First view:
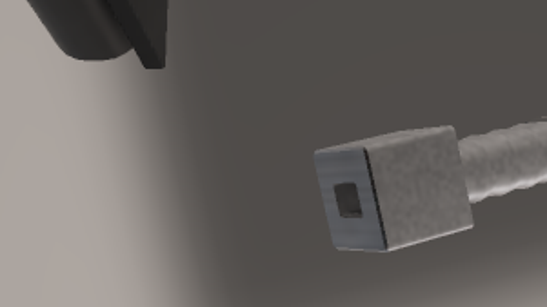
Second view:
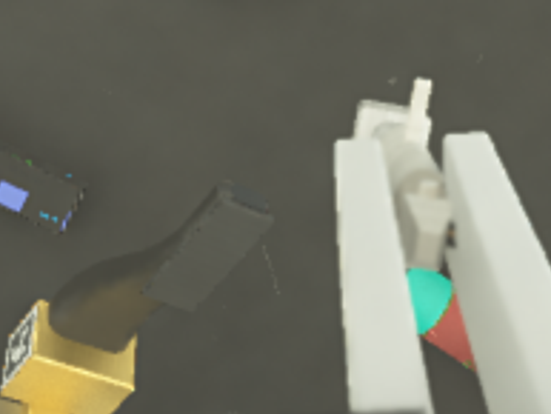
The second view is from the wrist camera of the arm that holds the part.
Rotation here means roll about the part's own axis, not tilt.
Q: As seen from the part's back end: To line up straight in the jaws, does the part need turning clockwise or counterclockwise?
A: counterclockwise
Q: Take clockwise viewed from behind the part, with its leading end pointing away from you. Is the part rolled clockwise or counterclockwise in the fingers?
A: clockwise
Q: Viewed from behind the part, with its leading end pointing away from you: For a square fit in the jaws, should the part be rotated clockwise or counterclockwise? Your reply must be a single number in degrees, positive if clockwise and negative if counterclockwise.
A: -13
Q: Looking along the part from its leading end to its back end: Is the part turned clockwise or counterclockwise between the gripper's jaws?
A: counterclockwise
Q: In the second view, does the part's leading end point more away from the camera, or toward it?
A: away
